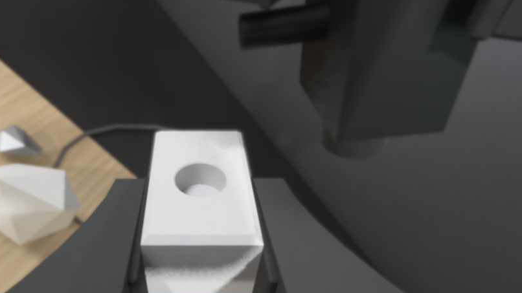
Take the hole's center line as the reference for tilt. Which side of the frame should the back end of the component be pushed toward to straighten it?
Right

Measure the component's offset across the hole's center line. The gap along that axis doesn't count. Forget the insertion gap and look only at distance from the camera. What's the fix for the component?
Move it away from the camera.

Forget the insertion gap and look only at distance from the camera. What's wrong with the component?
Too close to the camera.

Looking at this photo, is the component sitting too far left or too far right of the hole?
It's sitting too far right.

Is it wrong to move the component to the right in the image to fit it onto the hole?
Yes
